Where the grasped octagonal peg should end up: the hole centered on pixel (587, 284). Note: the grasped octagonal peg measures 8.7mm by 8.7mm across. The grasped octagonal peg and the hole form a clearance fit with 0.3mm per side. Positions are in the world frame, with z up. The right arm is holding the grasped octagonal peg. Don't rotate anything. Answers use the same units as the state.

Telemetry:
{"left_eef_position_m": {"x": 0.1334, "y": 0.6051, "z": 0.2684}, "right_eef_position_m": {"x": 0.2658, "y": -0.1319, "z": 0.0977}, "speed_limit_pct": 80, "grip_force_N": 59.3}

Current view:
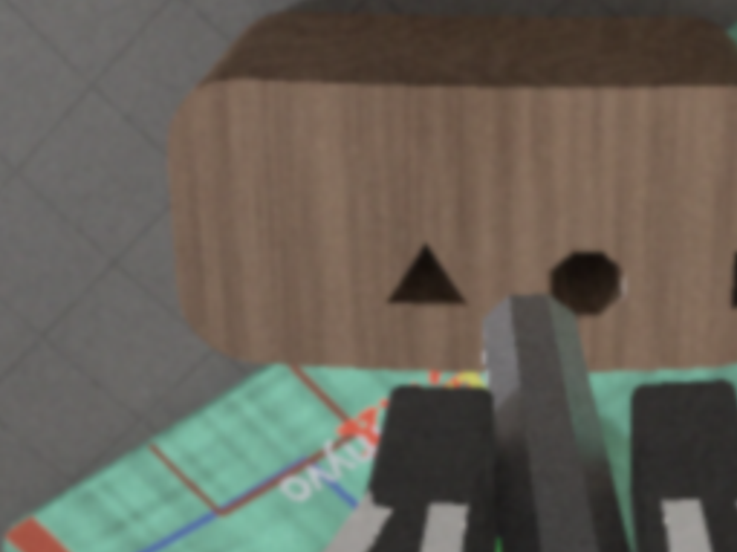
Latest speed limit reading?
80%
